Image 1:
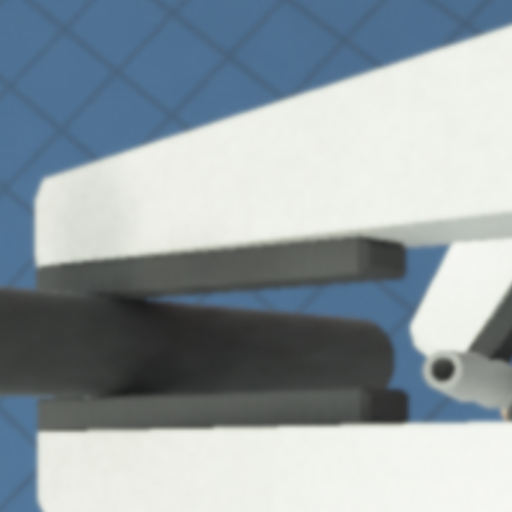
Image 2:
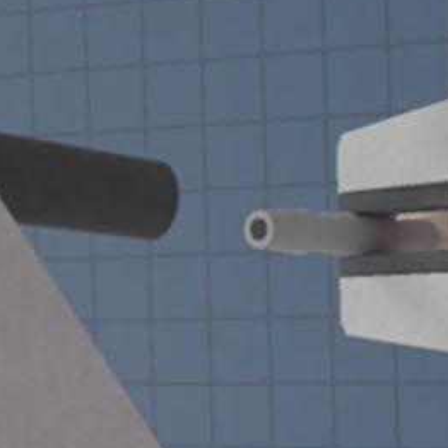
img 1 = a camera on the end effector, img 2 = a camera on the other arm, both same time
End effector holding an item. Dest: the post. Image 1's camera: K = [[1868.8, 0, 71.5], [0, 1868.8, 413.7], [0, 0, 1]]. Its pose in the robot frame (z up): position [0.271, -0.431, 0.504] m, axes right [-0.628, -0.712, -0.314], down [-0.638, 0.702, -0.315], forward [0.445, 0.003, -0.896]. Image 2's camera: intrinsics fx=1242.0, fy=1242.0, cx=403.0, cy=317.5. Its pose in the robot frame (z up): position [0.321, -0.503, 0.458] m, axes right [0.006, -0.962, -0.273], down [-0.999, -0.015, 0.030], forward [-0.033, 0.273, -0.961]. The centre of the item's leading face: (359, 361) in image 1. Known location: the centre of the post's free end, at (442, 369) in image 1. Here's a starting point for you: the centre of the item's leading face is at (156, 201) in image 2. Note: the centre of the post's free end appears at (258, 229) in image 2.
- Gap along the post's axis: 11.1 mm
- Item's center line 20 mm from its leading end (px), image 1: (219, 353)
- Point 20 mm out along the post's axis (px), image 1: (353, 343)
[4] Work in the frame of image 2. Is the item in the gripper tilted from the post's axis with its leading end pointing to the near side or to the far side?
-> Near side
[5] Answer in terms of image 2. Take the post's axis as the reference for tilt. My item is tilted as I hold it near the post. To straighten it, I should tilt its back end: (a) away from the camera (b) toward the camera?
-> b
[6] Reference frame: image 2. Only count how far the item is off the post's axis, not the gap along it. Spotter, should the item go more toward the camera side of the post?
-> Yes
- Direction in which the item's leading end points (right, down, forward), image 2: [0.68, 0.06, 0.73]
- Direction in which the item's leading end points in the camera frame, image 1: [0.65, 0.01, 0.76]
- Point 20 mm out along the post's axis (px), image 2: (99, 220)
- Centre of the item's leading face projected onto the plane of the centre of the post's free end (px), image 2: (240, 207)
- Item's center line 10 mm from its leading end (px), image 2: (58, 186)
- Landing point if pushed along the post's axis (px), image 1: (408, 374)
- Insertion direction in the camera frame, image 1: [0.52, 0.08, 0.85]
